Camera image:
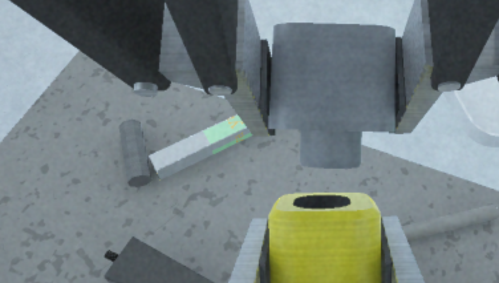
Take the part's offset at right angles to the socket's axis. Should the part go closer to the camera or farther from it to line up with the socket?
Farther
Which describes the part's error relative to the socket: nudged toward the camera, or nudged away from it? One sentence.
It's nudged toward the camera.
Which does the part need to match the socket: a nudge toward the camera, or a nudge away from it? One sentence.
It needs a nudge away from the camera.
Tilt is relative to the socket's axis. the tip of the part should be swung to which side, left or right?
right
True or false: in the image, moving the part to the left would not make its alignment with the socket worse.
True
